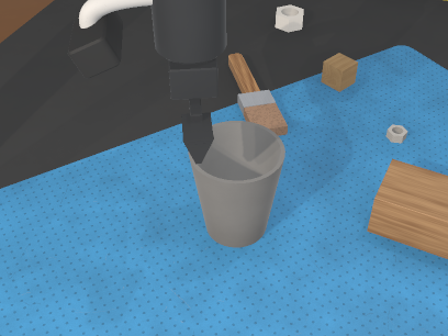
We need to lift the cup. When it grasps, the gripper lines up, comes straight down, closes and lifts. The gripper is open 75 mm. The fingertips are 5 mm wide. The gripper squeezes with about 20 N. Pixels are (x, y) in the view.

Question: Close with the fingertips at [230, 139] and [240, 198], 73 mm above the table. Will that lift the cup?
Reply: No.
